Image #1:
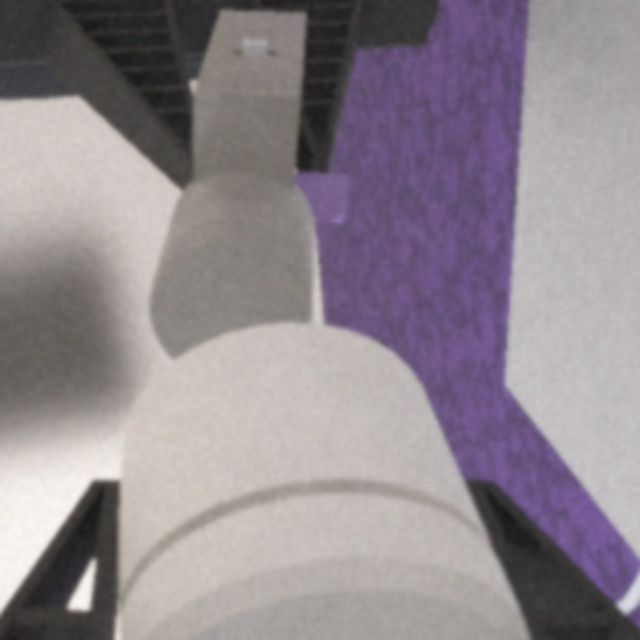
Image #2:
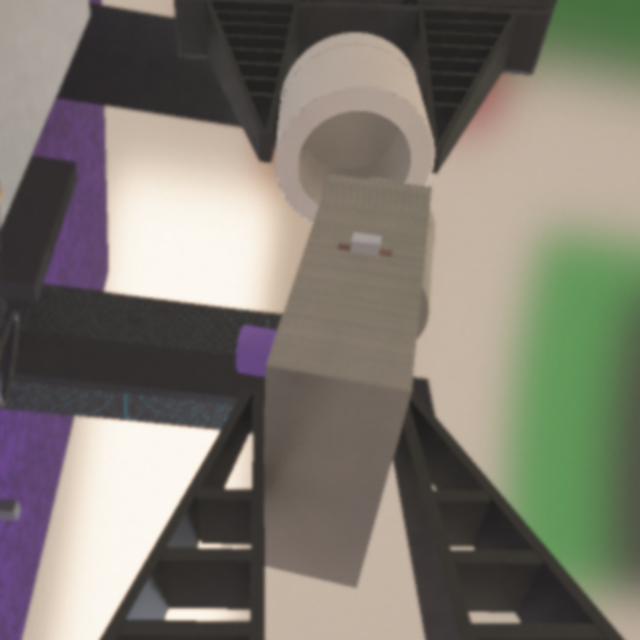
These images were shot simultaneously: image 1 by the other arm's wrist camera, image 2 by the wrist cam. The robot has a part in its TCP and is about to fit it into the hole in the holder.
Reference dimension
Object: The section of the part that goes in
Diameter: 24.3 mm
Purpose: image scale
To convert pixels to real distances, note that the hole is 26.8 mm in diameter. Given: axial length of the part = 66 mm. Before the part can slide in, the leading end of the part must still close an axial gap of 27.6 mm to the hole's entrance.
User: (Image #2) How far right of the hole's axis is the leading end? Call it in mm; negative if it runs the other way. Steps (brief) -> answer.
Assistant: Leading end at (374, 229), hole at (353, 165)
Gap along the axis ≈ 27.6 mm
Pushed straight in, it lands at (367, 162)
Its miss has a component of 13.7 px right
Scale that way ≈ 4.3 px/mm
Offset = 13.7 / 4.3 = 3.2 mm
Answer: +3.2

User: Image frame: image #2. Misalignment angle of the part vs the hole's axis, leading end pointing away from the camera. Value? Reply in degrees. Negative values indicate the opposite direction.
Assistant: +3

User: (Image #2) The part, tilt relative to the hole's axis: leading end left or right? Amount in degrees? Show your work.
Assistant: Leading end at (374, 229)
50 mm back along its center line: (337, 410)
If it were straight, that would be at (397, 419)
The difference has a component of 58.2 px left
At about 6.71 px/mm, that's 58.2 / 6.71 = 8.7 mm
Its rear end leans asin(8.7 / 50) = 10° that way, so its leading end points right
Answer: right, 10°
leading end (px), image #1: (228, 319)
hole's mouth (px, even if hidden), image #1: (274, 451)
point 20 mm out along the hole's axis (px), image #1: (255, 354)
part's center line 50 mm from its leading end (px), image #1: (251, 172)
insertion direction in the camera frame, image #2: [0.07, -0.72, 0.69]
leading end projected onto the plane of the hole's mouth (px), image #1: (250, 446)

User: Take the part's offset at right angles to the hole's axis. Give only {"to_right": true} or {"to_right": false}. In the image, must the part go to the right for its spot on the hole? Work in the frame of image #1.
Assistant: {"to_right": true}

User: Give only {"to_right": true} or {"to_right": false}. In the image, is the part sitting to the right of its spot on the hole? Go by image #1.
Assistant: {"to_right": false}

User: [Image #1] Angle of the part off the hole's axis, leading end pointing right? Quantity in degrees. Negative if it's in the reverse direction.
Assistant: -10

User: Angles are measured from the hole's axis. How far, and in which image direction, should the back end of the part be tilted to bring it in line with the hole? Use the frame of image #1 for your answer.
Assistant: 10° to the left
